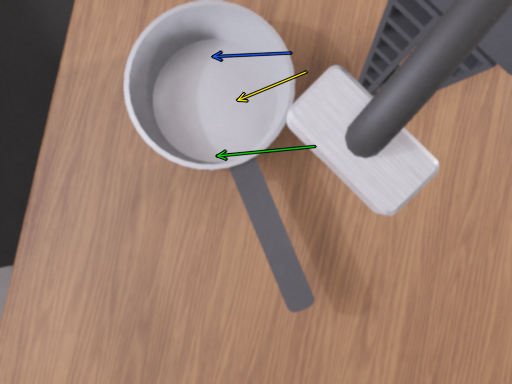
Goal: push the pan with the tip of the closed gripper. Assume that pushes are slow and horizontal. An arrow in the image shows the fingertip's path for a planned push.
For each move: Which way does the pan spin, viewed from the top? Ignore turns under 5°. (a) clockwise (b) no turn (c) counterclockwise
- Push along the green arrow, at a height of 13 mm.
a
